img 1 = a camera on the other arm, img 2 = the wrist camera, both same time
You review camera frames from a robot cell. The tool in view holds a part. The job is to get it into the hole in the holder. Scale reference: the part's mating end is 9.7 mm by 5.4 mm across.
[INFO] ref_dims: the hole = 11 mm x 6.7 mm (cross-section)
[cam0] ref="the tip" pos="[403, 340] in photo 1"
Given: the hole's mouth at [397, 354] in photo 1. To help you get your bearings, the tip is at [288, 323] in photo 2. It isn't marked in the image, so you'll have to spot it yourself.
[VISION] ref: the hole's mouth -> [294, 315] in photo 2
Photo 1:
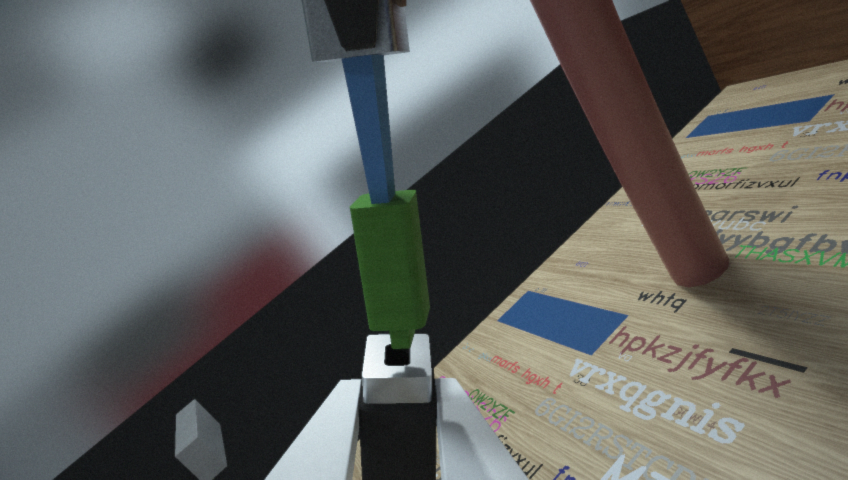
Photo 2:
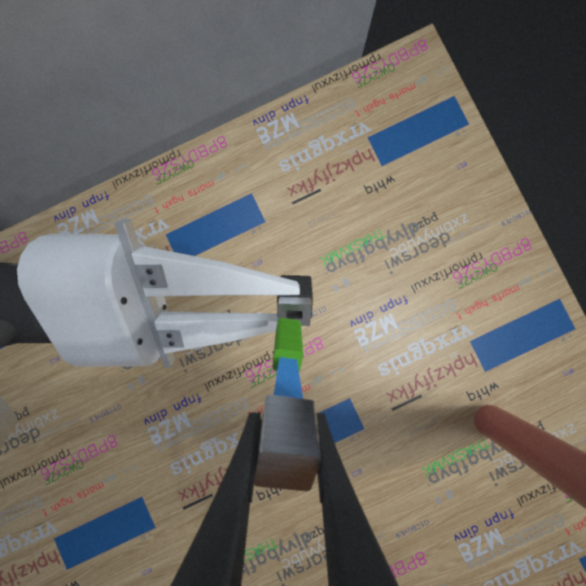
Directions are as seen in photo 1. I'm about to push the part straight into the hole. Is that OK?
Not yet. Swing the part's back end 6° right and 2° toward the camera, pivoting on its tip. Roll it 9° counterclockwise, as seen from its back end. Shift the part 2 mm left and 4 mm away from the camera. Then push it straight in.

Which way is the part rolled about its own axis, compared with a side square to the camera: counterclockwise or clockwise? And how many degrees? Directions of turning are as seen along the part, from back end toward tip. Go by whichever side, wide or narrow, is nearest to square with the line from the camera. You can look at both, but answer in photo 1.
Clockwise, 13°

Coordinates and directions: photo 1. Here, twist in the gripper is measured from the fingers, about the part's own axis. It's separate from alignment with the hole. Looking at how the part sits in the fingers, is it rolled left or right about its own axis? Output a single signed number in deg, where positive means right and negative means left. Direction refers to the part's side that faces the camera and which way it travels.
-9

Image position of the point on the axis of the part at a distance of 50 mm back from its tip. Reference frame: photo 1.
[378, 162]

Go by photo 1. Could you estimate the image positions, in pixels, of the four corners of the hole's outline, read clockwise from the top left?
[386, 344], [409, 344], [409, 364], [385, 365]

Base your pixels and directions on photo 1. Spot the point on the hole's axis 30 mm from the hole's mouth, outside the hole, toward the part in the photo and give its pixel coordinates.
[395, 258]

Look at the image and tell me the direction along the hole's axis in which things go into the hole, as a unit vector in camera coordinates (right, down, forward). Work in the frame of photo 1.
[0.00, 0.94, 0.35]

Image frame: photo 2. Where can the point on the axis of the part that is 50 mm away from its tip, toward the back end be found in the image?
[287, 373]

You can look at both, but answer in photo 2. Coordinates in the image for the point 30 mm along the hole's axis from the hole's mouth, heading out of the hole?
[293, 343]

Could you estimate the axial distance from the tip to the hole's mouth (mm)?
7 mm

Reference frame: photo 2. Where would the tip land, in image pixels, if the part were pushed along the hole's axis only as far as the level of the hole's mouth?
[288, 317]

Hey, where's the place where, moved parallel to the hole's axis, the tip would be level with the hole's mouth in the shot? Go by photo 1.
[404, 362]
